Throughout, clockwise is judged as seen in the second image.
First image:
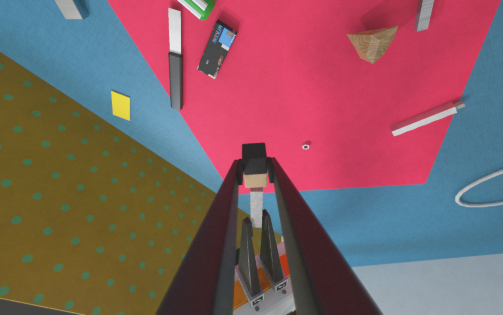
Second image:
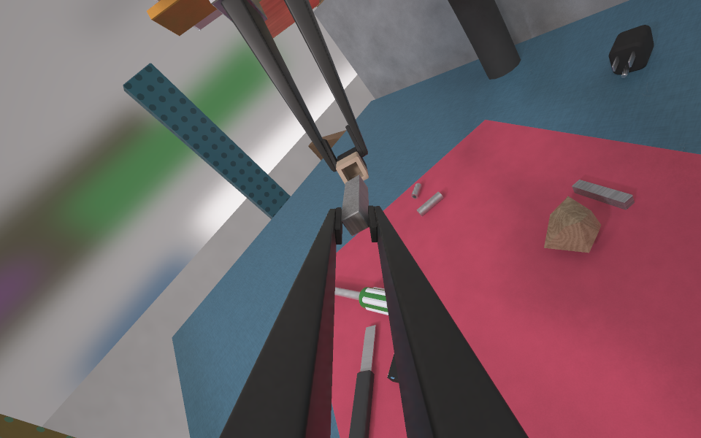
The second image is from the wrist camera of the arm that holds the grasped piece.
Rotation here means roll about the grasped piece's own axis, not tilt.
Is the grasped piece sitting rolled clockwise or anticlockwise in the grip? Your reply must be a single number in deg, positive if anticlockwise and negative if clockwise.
29.0
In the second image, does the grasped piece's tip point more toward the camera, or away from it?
away
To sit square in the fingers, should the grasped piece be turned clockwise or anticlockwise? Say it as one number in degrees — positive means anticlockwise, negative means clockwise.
-29.0
